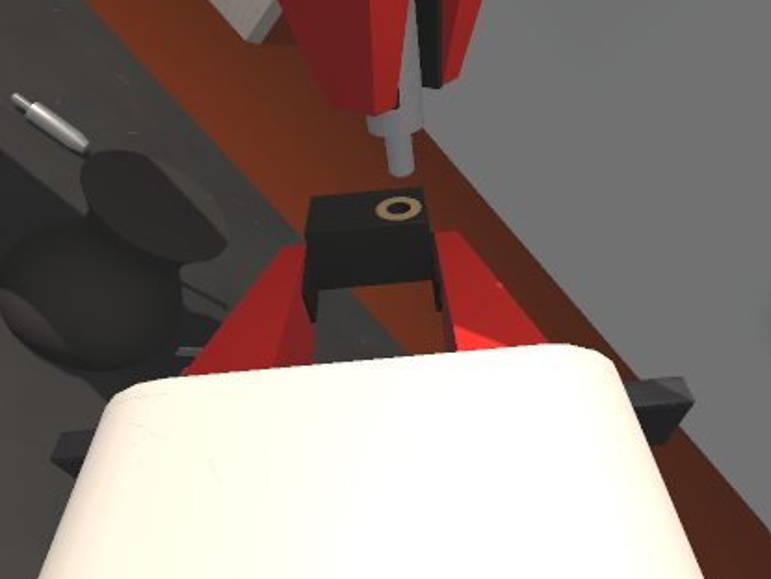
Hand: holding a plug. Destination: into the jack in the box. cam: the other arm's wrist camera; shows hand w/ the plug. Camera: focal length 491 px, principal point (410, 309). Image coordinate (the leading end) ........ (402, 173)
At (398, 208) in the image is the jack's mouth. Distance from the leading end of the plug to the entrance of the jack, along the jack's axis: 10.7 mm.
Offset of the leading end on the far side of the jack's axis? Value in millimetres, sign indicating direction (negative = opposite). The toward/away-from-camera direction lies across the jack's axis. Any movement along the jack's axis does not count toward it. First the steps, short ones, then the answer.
Leading end at (402, 173), jack at (398, 208)
Gap along the axis ≈ 10.7 mm
Pushed straight in, it lands at (406, 215)
Its miss has a component of 8.2 px nearer to the camera
Scale that way ≈ 2.12 px/mm
Offset = 8.2 / 2.12 = 3.9 mm
Final answer: -3.9
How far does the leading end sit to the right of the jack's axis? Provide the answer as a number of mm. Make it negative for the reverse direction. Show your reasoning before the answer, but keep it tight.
Leading end at (402, 173), jack at (398, 208)
Gap along the axis ≈ 10.7 mm
Pushed straight in, it lands at (406, 215)
Its miss has a component of 6.7 px to the right
Scale that way ≈ 4.21 px/mm
Offset = 6.7 / 4.21 = 1.6 mm
Final answer: 1.6
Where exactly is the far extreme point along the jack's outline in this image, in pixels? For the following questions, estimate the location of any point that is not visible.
(398, 202)
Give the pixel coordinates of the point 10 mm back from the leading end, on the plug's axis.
(396, 129)
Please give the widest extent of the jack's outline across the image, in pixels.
25
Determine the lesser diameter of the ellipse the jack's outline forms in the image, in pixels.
12
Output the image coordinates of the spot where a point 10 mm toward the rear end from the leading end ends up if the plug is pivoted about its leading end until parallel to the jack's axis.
(398, 128)
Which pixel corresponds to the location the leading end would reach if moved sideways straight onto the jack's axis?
(394, 166)
